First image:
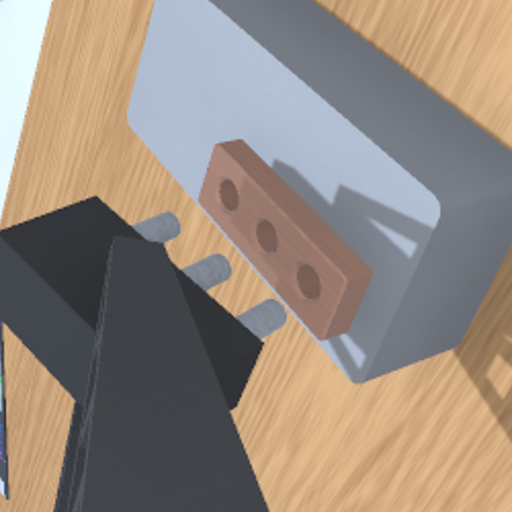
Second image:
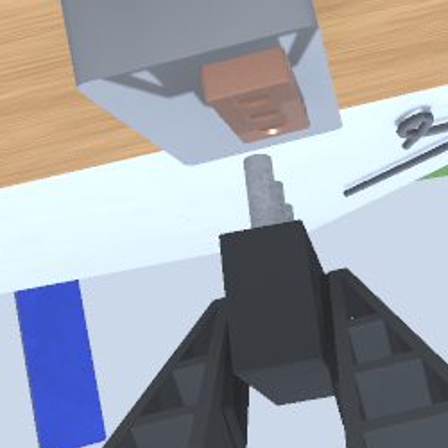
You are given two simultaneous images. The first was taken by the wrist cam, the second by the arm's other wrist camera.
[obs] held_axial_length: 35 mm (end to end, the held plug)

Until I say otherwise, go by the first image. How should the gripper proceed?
Tilt the held plug's back end 7.8 deg toward the top of the picture and 11.4 deg further from the camera, pivoting on its leading end. Move the held plug 3.0 mm toward the top of the picture and 4.5 mm further from the camera. Then push it straight in.
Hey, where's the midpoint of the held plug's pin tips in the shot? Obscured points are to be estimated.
(220, 266)
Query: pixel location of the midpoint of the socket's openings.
(264, 236)
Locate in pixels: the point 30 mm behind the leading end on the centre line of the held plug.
(90, 331)
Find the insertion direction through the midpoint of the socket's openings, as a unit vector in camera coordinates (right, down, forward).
[0.85, -0.09, 0.52]
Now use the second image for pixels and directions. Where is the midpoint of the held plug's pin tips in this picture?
(269, 185)
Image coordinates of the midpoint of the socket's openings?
(264, 116)
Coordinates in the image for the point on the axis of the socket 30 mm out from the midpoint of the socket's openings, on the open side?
(300, 272)
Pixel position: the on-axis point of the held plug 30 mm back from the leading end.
(292, 352)
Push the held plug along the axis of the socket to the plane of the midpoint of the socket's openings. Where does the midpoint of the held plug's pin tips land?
(252, 112)
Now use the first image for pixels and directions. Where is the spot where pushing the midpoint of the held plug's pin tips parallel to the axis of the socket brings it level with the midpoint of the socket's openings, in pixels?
(283, 250)
